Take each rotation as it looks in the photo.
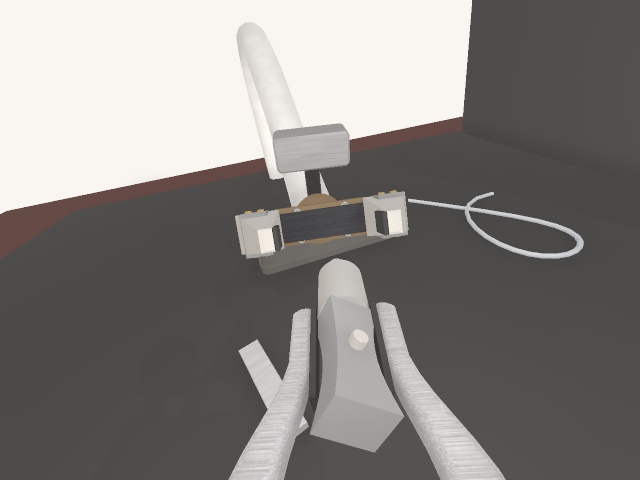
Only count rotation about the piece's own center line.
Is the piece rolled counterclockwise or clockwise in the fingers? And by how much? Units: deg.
29.5° clockwise
